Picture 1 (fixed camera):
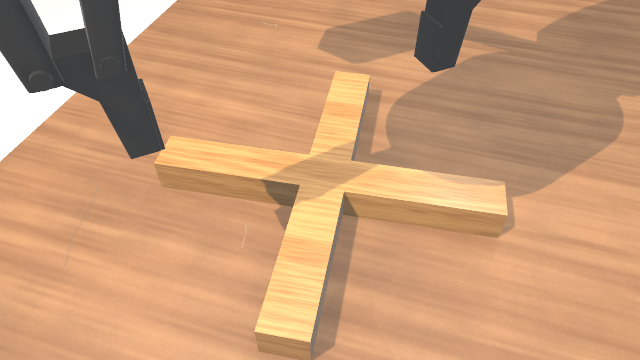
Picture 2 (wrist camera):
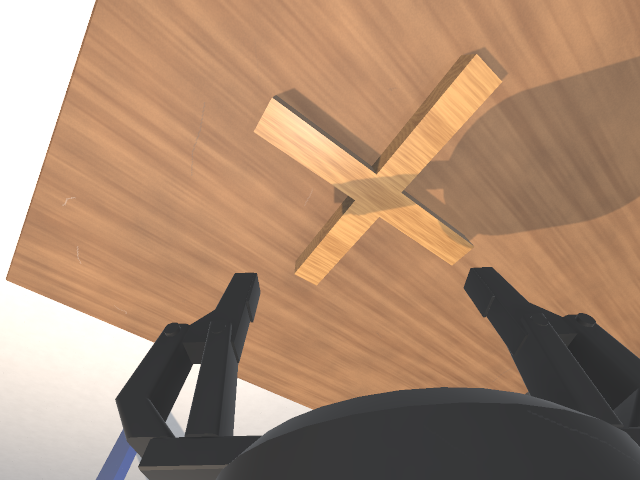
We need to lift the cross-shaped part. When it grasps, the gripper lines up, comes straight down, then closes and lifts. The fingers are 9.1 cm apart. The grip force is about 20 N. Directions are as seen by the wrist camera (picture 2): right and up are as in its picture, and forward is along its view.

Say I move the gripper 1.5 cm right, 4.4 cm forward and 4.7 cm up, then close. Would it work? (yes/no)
yes

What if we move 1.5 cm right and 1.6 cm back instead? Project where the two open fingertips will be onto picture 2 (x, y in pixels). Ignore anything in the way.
[288, 289] and [528, 283]

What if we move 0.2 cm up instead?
[259, 279] and [466, 274]
